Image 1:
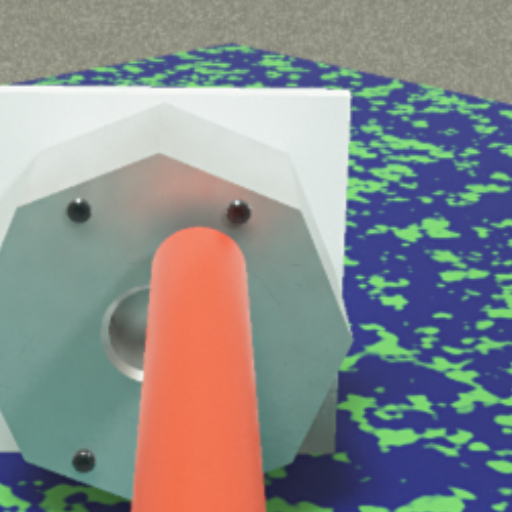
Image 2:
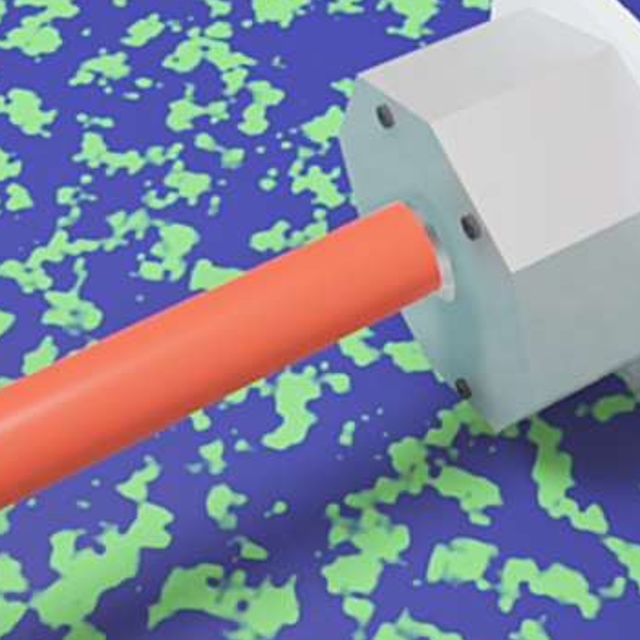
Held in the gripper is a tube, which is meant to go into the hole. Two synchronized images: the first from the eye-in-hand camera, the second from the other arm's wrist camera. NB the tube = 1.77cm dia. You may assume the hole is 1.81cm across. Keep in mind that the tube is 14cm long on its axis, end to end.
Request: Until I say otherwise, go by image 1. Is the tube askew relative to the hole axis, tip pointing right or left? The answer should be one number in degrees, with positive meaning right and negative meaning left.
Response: 0

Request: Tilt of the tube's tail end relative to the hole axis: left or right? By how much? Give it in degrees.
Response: 0 deg

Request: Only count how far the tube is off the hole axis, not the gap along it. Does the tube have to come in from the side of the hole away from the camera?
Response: No

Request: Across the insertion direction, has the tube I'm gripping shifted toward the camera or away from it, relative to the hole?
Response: It has shifted toward the camera.

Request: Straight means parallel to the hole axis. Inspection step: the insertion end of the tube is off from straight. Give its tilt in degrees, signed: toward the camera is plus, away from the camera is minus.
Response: 2°

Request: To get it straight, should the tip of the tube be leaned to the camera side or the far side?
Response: Lean it 2° to the far side.
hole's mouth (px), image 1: [154, 334]
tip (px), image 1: [198, 271]
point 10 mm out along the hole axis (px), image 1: [152, 355]
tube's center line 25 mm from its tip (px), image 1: [198, 329]
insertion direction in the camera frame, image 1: [-0.02, -0.32, 0.95]
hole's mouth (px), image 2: [426, 252]
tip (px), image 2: [416, 246]
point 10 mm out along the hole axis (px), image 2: [381, 273]
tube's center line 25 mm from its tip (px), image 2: [290, 307]
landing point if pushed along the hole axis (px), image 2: [451, 230]
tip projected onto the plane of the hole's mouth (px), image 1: [199, 257]

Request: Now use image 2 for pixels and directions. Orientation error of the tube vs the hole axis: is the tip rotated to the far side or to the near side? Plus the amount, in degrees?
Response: 1 deg to the near side

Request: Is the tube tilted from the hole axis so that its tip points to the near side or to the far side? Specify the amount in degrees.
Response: 1 deg to the near side
